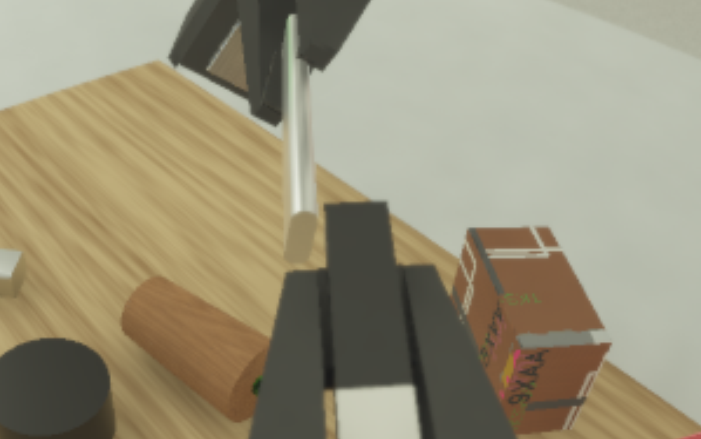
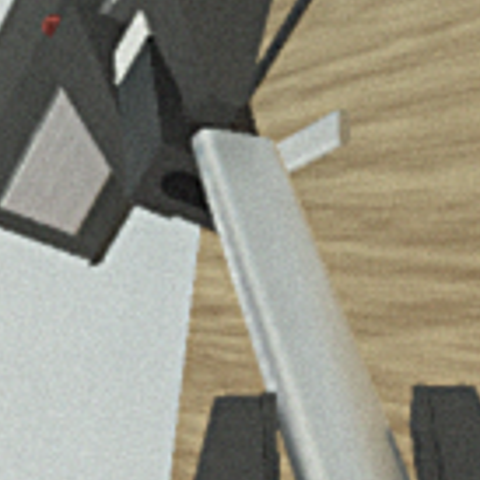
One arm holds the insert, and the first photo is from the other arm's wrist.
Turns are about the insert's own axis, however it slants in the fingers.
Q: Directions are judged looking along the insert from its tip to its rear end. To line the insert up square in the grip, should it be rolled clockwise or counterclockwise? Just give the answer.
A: Clockwise
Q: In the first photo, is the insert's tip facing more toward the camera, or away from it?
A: Toward
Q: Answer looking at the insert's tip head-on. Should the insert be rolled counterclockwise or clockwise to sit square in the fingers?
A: Clockwise
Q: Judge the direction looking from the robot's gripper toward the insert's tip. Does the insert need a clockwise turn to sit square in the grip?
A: No
